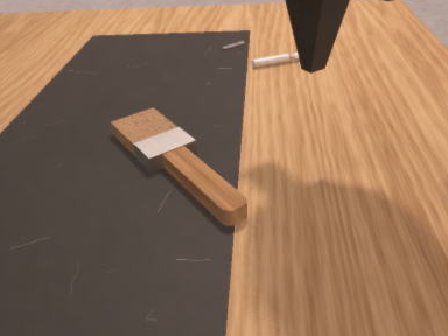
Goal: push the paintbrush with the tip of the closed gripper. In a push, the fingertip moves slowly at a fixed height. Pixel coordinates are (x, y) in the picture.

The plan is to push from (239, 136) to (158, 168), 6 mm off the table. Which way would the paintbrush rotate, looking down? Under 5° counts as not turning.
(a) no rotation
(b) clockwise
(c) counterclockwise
b
